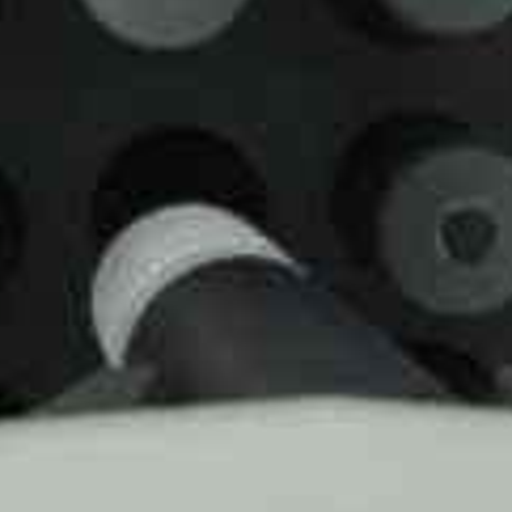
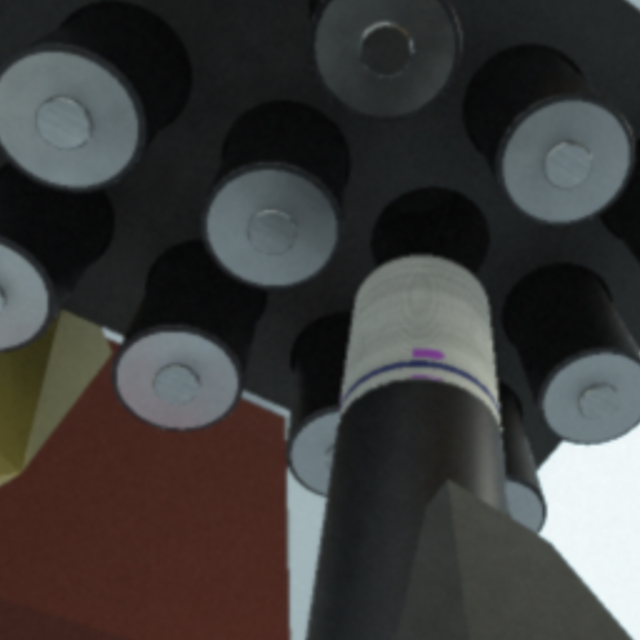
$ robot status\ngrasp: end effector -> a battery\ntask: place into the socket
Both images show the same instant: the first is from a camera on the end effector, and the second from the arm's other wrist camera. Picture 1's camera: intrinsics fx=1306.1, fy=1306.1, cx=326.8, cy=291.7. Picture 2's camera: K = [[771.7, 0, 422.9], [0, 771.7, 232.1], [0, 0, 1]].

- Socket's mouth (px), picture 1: (179, 213)
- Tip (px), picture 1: (188, 299)
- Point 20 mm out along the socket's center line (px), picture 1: (183, 238)
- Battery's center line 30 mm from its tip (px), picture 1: (244, 375)
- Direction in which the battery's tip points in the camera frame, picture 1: [-0.26, -0.22, 0.94]
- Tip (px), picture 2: (421, 310)
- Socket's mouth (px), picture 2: (430, 242)
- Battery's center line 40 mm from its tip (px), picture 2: (416, 523)
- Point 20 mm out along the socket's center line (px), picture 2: (441, 293)
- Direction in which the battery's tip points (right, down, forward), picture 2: [0.01, -0.51, 0.86]
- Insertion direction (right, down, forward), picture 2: [-0.09, -0.43, 0.90]
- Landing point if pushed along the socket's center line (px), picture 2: (408, 229)
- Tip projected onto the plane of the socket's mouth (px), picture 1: (182, 252)

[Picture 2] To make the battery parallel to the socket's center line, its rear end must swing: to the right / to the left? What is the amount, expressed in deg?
Right, 7 degrees

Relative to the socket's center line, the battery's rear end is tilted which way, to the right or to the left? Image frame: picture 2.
Left

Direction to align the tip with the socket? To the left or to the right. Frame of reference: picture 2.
Right

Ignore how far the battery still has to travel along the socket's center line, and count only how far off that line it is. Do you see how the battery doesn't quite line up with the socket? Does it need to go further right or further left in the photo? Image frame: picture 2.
It needs to go further right.

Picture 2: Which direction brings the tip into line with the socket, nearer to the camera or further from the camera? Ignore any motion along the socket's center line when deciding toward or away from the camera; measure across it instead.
Further

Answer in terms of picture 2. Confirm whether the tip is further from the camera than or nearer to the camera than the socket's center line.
Nearer

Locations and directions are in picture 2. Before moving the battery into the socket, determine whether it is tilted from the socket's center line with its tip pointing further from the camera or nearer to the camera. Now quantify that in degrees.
Nearer, 4 degrees

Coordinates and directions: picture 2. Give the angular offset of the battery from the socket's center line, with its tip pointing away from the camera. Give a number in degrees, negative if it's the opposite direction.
-4
